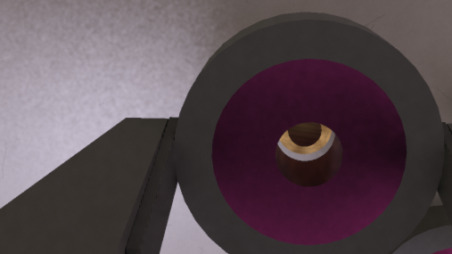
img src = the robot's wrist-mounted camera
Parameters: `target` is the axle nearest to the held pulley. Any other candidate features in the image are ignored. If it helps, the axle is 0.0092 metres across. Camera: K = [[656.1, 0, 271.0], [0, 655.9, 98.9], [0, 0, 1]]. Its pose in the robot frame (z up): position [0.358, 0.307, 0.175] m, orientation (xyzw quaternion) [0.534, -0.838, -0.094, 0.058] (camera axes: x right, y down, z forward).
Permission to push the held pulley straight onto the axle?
Yes. It's lined up and straight, so guide it straight on.

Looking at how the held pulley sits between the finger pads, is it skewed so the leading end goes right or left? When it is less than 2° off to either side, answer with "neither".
neither

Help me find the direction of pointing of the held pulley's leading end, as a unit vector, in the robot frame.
[0.00, 0.00, -1.00]

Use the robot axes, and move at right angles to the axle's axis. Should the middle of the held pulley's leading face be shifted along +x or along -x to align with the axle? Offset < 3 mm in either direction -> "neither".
neither

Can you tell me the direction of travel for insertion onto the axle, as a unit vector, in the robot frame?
[0.00, 0.00, -1.00]

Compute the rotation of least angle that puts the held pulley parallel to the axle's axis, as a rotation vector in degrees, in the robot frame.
[0, 0, 0]
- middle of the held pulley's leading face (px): (305, 132)
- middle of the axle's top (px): (304, 130)
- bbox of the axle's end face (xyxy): [287, 114, 321, 146]
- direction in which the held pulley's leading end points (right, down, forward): [0.00, -0.22, 0.97]
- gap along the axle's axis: 1.0 mm
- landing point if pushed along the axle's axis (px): (304, 130)
